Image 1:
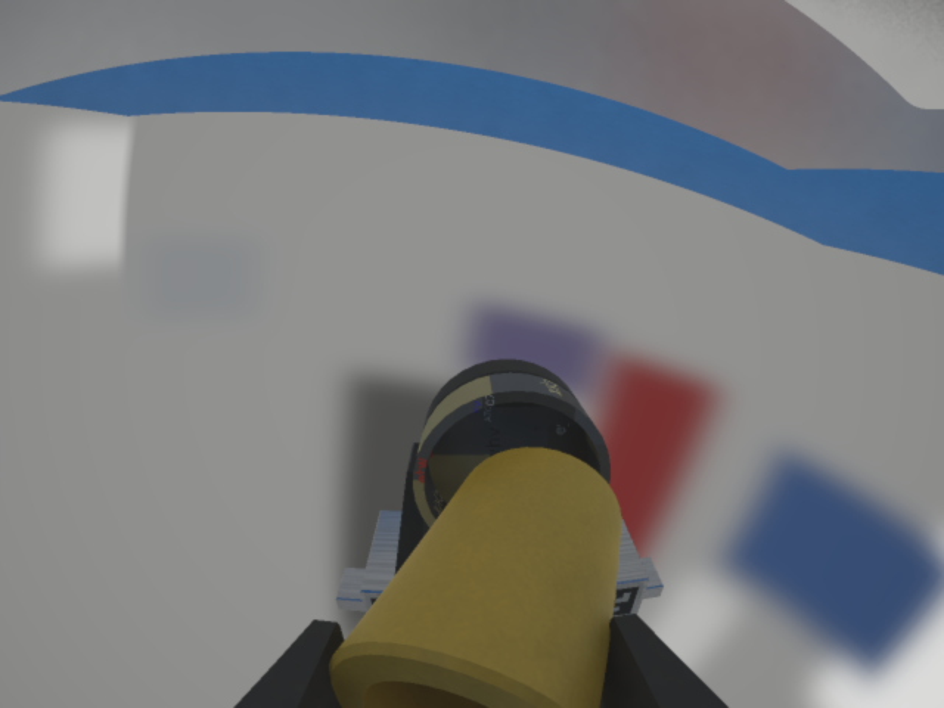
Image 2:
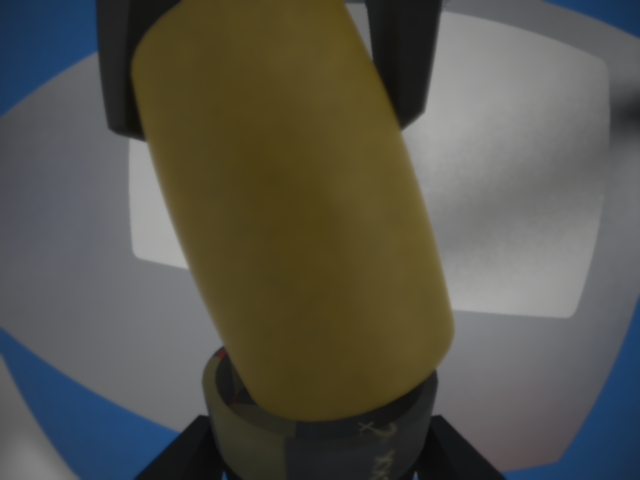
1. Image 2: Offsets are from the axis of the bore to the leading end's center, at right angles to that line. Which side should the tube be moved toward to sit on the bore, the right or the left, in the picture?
left
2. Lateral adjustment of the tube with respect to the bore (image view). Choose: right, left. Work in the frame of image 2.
Left
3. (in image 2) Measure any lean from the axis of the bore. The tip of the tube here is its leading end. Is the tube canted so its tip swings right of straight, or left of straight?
Right
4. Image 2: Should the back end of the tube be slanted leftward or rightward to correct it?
It should be slanted rightward.
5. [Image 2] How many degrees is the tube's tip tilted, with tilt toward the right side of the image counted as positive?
19.4°
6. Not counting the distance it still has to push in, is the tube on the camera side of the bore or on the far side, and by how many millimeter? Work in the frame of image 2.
On the camera side, 4.3 mm.
